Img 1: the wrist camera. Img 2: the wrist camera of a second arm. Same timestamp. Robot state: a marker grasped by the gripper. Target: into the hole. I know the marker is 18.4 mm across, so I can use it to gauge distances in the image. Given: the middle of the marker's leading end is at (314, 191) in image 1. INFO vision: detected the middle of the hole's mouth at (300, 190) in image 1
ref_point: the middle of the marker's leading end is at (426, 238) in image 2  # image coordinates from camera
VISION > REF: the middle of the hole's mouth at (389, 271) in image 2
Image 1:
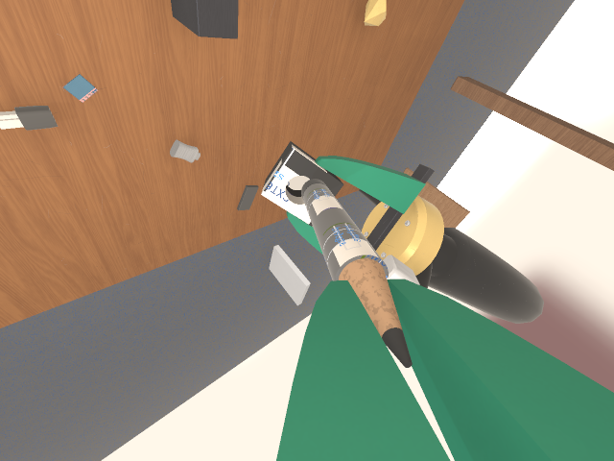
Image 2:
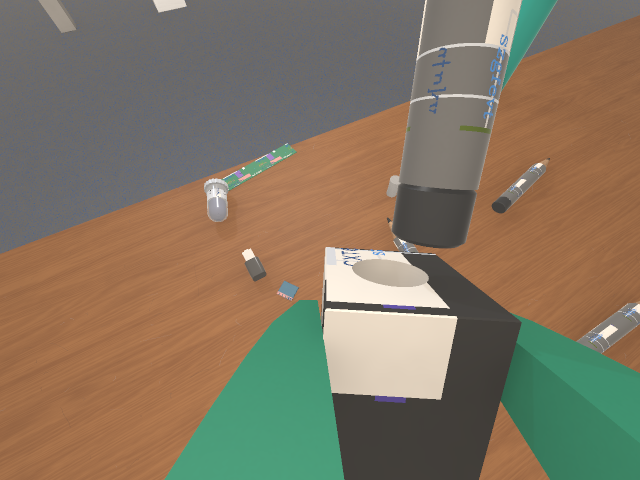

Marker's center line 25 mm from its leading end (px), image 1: (320, 202)
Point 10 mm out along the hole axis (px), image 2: (393, 238)
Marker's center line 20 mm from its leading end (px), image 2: (441, 159)
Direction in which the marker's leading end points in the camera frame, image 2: [-0.07, 0.95, 0.29]
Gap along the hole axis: 12.1 mm
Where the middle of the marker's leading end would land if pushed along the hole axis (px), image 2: (419, 280)
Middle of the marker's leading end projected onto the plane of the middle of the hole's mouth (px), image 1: (312, 187)
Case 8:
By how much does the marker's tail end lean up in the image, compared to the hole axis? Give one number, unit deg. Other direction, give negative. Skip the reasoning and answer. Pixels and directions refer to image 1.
-1
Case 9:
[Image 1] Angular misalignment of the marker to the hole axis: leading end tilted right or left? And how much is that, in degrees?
2° left
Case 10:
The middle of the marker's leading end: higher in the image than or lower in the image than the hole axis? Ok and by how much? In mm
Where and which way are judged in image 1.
2.2 mm higher
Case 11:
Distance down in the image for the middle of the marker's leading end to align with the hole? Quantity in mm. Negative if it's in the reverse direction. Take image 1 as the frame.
+2.2
